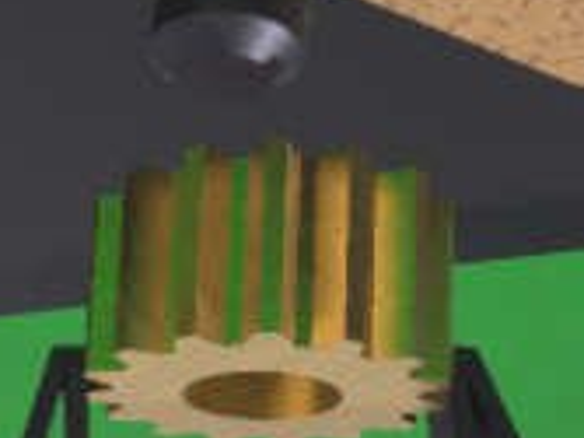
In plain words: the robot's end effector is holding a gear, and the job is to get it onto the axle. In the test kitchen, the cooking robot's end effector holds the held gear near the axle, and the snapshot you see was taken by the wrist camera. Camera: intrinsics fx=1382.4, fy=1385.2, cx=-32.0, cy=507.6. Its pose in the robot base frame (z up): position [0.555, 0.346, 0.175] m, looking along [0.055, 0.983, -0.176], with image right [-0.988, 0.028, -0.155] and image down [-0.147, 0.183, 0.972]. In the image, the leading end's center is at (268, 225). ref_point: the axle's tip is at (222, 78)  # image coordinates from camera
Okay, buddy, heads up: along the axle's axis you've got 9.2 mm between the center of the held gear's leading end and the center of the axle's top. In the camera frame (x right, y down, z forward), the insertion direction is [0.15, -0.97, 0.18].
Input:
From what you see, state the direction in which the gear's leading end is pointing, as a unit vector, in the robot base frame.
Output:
[0.07, 0.04, -1.00]
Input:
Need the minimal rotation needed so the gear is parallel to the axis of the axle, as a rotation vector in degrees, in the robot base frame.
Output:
[-2, 4, 0]
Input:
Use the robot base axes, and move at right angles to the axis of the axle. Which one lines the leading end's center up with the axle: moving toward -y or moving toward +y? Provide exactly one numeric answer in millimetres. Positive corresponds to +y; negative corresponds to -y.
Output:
-5
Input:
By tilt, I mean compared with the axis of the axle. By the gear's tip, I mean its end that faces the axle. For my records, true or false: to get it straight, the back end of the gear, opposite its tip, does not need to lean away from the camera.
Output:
False
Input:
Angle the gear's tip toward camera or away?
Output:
toward
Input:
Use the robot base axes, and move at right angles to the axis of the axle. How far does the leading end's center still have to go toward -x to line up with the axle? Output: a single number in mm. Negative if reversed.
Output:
-5
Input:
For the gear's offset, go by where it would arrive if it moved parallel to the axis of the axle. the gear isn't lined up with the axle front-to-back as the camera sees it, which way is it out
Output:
back, away from the camera
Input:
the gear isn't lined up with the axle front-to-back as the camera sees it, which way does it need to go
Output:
forward, toward the camera
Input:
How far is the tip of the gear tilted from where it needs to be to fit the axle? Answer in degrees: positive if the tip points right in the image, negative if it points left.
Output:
-4°
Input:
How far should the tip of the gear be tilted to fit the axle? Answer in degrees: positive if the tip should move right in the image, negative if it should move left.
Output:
+4°
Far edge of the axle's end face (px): (220, 103)
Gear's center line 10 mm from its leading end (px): (263, 347)
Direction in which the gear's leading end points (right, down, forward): [0.09, -0.97, 0.22]
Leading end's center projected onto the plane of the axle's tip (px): (281, 115)
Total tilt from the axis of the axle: 5 degrees
